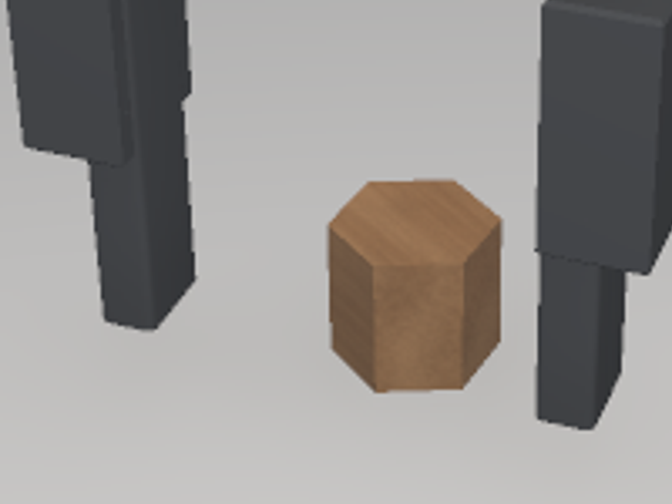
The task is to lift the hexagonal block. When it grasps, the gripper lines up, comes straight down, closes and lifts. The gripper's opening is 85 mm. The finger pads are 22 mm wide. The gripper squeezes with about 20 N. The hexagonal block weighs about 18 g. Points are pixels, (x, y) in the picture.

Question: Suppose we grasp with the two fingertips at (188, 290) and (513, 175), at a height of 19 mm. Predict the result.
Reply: It slips out as the fingers close.
